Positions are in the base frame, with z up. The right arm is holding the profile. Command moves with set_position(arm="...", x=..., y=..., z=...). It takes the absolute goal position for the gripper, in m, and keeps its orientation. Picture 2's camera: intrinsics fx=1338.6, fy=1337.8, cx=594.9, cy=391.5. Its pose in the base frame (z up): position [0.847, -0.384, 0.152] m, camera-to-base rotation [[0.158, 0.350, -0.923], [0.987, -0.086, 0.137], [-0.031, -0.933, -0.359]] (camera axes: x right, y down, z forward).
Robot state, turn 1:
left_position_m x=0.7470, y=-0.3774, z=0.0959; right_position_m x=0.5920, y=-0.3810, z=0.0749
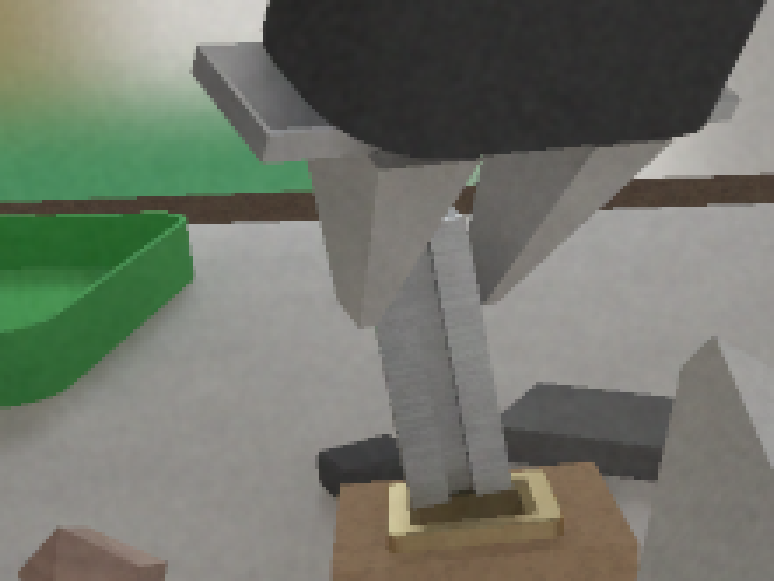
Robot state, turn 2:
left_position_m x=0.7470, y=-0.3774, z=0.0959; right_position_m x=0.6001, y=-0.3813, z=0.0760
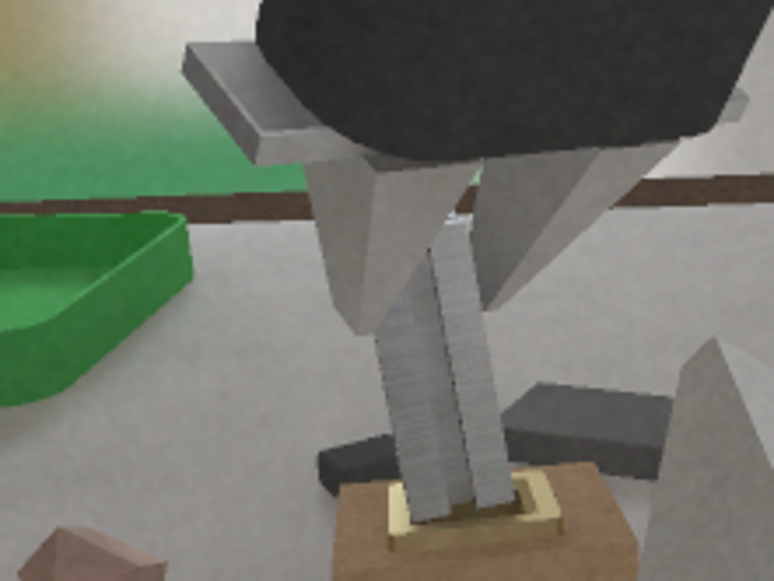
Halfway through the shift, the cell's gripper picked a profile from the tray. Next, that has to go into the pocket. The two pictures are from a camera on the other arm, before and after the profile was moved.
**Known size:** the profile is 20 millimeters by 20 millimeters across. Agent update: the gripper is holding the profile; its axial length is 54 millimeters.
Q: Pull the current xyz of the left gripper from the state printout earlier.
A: x=0.7470, y=-0.3774, z=0.0959
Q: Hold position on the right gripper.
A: set_position(arm="right", x=0.6001, y=-0.3813, z=0.0760)
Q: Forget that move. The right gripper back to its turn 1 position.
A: set_position(arm="right", x=0.5920, y=-0.3810, z=0.0749)
